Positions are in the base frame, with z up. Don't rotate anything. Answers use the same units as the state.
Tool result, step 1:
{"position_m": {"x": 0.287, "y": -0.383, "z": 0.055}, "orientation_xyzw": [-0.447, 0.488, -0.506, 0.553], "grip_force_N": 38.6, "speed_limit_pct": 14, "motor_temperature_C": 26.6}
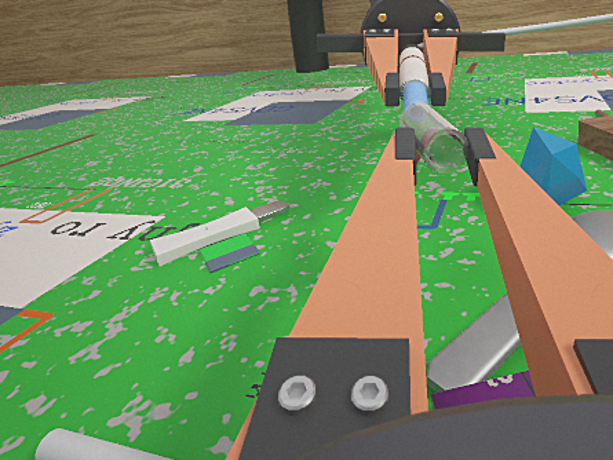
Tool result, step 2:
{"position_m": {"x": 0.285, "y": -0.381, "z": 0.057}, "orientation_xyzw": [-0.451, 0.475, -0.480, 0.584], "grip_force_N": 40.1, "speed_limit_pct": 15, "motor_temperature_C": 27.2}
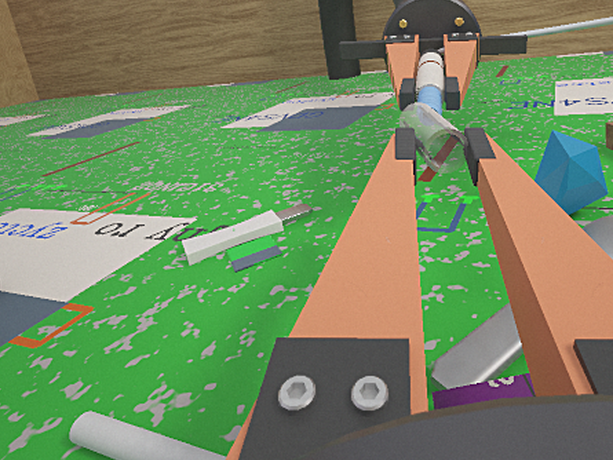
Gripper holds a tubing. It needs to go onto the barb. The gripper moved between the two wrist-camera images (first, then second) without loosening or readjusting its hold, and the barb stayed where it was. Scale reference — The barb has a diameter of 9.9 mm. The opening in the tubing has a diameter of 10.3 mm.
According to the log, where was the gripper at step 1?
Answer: {"x": 0.287, "y": -0.383, "z": 0.055}
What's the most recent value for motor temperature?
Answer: 27.2 C
